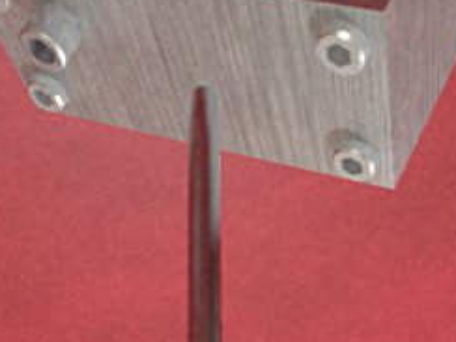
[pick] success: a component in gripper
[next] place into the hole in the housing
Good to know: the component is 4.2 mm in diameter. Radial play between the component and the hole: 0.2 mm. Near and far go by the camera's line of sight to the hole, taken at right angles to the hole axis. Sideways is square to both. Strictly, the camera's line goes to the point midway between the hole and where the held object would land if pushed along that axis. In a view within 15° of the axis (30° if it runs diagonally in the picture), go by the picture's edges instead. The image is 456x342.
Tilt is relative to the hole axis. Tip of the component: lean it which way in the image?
Right
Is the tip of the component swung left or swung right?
It's swung left.
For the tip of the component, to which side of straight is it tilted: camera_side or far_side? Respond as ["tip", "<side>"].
["tip", "far_side"]
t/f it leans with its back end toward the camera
true
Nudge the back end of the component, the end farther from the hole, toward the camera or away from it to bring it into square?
Away from it
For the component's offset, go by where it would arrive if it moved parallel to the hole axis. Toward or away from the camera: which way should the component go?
Away from the camera
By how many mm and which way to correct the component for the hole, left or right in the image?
20.9 mm left
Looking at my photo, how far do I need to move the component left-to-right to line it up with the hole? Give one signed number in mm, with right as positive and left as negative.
-20.9 mm
